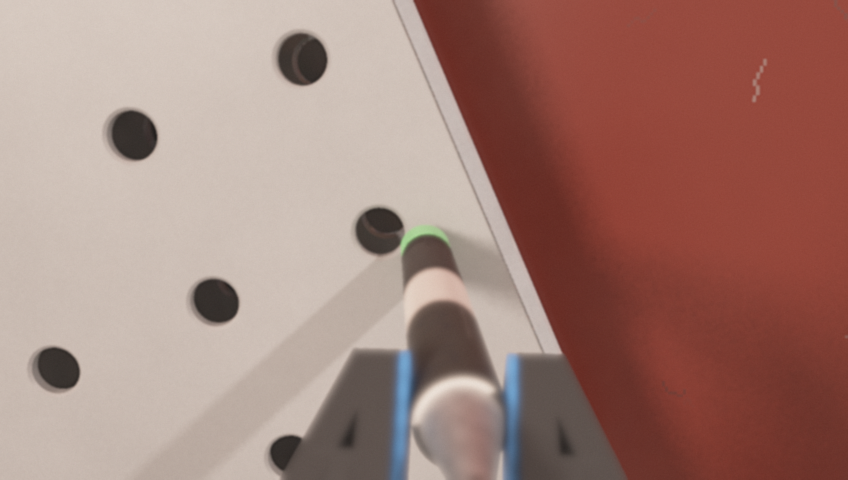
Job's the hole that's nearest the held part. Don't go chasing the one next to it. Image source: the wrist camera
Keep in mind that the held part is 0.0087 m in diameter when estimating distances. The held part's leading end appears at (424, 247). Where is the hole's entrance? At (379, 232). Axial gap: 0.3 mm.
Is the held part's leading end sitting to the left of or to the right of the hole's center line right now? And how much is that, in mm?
Right, 8.2 mm
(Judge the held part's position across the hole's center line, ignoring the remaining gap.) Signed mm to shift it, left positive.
8.2 mm
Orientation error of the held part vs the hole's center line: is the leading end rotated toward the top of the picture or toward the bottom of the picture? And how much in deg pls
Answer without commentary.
Down, 0.1°
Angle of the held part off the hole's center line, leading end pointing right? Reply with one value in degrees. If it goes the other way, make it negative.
-3.1
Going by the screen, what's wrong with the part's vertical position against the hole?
It's low
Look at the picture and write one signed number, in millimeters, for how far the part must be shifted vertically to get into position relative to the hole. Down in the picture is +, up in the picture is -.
-2.6 mm
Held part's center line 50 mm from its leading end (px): (441, 329)
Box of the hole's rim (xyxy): [354, 207, 404, 257]
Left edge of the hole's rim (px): (354, 232)
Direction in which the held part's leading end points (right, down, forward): [-0.04, -0.19, 0.98]
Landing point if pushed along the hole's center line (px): (424, 247)
